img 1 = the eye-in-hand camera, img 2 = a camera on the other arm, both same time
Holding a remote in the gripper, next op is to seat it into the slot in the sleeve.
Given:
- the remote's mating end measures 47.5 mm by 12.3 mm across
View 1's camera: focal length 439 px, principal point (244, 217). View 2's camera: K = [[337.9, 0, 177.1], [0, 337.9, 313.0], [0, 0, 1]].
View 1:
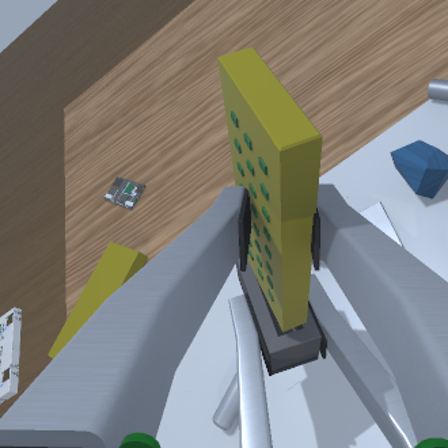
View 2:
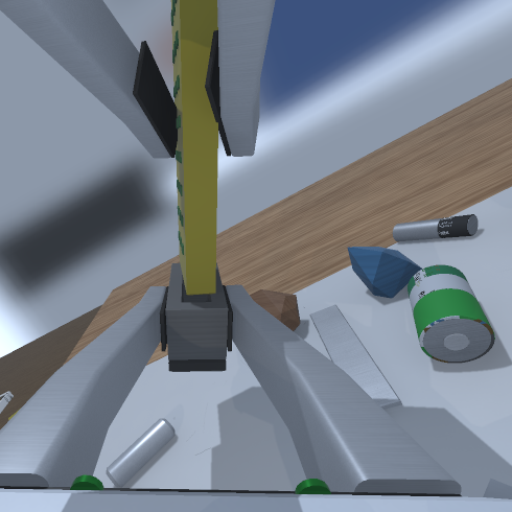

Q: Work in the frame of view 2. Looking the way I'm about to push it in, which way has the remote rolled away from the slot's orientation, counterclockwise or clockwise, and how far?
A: Counterclockwise, 5°.
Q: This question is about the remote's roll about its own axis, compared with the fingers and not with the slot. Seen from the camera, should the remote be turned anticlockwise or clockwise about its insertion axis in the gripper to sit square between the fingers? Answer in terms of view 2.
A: Clockwise
